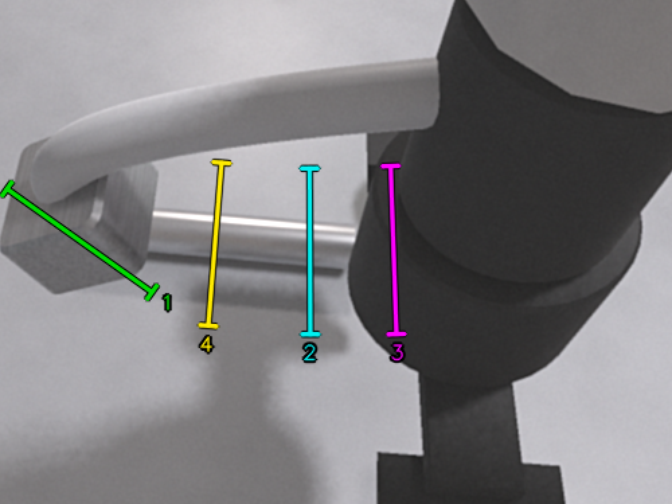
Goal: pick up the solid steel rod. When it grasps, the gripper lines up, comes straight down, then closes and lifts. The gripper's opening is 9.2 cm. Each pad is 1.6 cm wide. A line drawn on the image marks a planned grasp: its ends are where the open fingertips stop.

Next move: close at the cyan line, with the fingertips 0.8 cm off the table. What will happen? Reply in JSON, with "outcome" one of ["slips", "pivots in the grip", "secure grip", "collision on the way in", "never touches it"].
{"outcome": "secure grip"}
